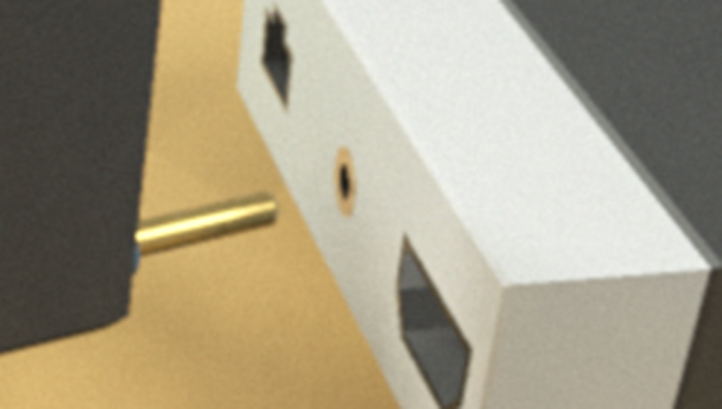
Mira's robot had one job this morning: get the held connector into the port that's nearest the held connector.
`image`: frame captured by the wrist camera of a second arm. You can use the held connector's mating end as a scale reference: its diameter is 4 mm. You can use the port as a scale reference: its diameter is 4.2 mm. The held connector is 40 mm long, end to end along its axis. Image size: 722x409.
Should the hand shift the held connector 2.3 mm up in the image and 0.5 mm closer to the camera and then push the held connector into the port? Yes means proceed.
No. Tilt the held connector's rear end 8 deg up in the image and 10 deg farther from the camera, pivoting on its tip. Then make that move, and guide it straight in.
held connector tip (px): (273, 207)
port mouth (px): (345, 181)
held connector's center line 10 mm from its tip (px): (192, 226)
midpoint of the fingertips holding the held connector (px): (11, 299)
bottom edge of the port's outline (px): (346, 200)
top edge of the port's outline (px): (343, 162)
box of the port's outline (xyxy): [339, 163, 350, 200]
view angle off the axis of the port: 73 deg
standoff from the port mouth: 8.4 mm
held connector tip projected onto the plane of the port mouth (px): (344, 202)
